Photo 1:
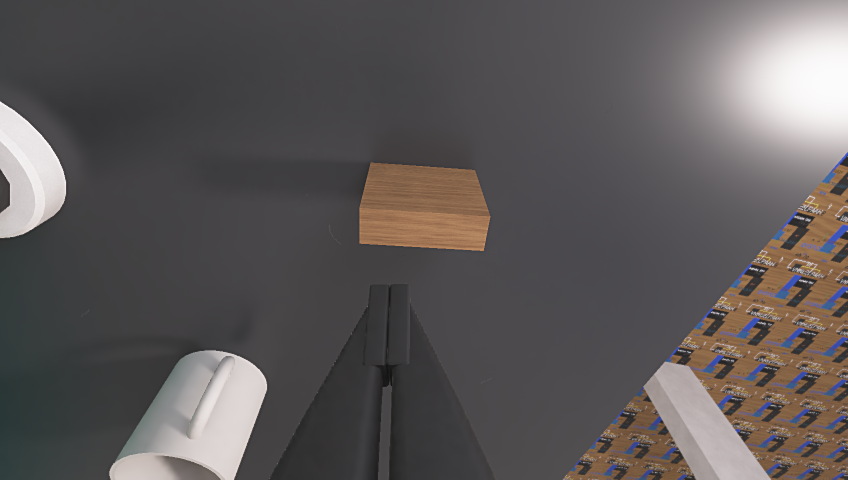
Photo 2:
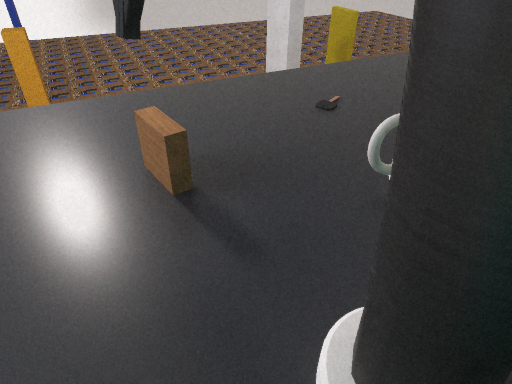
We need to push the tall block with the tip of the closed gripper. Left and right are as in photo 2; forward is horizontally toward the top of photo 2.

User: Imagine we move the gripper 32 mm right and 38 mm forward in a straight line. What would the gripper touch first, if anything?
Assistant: Nothing
